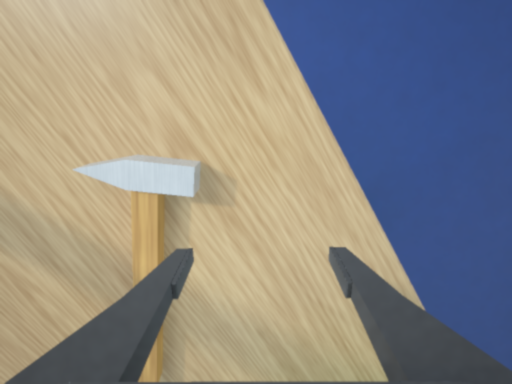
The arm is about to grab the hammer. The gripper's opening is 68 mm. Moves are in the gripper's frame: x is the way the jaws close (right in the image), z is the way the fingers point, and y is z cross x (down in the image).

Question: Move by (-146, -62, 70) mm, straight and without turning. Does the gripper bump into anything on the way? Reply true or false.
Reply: false

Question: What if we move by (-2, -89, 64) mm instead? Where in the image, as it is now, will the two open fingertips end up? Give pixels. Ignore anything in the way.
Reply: (201, 78) and (309, 76)

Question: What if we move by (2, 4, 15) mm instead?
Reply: (204, 248) and (325, 246)
